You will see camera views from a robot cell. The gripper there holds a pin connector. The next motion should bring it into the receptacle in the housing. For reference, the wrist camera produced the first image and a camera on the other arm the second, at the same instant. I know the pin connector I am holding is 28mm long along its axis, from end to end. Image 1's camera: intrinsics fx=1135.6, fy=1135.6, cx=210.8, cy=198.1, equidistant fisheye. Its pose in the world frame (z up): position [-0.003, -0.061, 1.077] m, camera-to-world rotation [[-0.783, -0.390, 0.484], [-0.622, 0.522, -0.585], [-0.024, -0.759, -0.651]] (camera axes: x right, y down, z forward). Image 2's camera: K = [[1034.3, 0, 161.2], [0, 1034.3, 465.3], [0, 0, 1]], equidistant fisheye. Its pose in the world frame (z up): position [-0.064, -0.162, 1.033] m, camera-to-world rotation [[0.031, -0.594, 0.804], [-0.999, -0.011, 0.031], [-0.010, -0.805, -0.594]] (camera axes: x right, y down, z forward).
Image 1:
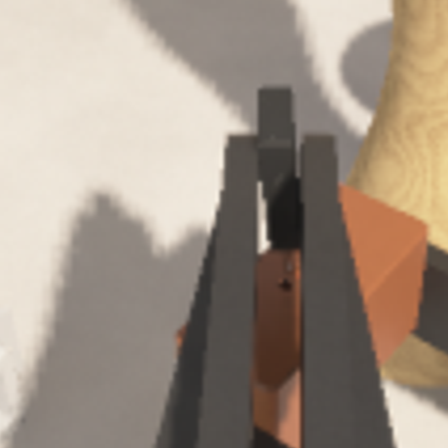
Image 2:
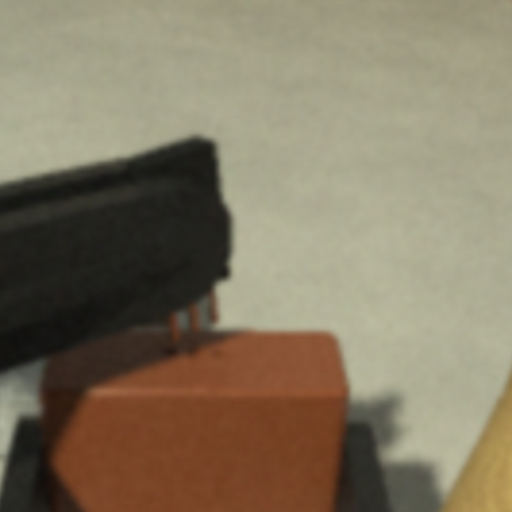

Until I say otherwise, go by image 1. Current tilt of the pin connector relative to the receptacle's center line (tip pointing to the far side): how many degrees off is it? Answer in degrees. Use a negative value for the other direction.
5.3

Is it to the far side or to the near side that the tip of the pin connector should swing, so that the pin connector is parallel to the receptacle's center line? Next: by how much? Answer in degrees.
5.3° to the near side

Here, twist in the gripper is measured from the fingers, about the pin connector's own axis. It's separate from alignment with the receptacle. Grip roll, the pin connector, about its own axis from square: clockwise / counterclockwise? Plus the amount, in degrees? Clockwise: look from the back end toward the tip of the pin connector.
0.2° counterclockwise

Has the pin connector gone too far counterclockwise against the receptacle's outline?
Yes

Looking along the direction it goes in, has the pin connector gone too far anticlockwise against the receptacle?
Yes

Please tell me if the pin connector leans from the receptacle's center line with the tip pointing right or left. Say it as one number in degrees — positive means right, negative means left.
4.0

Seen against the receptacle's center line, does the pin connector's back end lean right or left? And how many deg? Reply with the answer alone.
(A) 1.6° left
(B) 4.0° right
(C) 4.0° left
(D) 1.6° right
C
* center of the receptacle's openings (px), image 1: [300, 271]
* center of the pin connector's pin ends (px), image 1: [287, 254]
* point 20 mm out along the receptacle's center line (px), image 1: [303, 166]
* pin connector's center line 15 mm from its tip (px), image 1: [281, 182]
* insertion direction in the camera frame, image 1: [0.03, 0.76, 0.65]
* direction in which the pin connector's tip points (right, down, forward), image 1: [0.11, 0.70, 0.71]
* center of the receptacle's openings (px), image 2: [195, 352]
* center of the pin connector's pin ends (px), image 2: [194, 330]
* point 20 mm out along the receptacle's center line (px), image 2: [195, 223]
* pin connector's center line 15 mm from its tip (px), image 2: [182, 235]
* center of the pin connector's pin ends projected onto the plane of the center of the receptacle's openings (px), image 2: [194, 344]
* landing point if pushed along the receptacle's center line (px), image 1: [287, 265]
